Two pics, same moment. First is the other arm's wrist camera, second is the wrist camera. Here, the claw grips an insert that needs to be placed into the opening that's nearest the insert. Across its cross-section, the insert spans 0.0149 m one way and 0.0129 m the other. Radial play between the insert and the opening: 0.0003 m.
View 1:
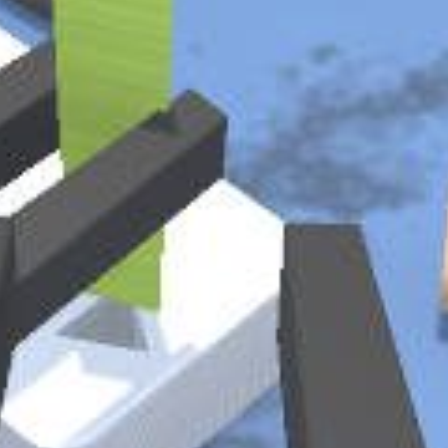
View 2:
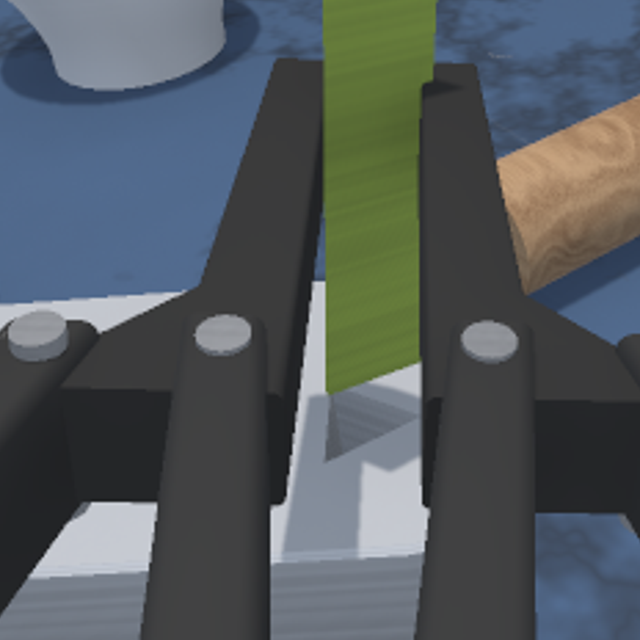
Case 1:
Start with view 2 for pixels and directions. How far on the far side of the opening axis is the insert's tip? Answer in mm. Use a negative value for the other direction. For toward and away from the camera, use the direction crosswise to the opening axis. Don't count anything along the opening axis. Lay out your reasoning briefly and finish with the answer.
View 2: lower end at (360, 362), opening at (359, 420)
View 1: lower end at (121, 280), opening at (110, 321)
Let g be the gap along the axis, d the offset away from view 2's camera, and s the offset to the right in view 2
s ≈ 1.3 mm
In view 2 it looks 7.8 mm out along the axis: 0.73 g + 0.69 d = 7.8
In view 1 it looks 2.7 mm across the axis (right is positive): 0.71 d + 0.7 s = 2.7
Solving: g = 8.3 mm, d = 2.5 mm
Final answer: 2.5
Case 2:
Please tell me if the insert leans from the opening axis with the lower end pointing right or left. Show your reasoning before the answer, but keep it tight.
Lower end at (360, 362)
50 mm back along its center line: (363, 43)
If it were straight, that would be at (312, 45)
The difference has a component of 50.4 px right
At about 8.27 px/mm, that's 50.4 / 8.27 = 6.1 mm
Its back end leans asin(6.1 / 50) = 7° that way, so its lower end points left
Final answer: Left
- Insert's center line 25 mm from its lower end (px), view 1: (122, 175)
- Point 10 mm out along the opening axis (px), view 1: (104, 279)
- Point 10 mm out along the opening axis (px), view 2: (351, 367)
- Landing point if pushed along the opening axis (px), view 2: (366, 406)
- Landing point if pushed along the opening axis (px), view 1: (126, 315)
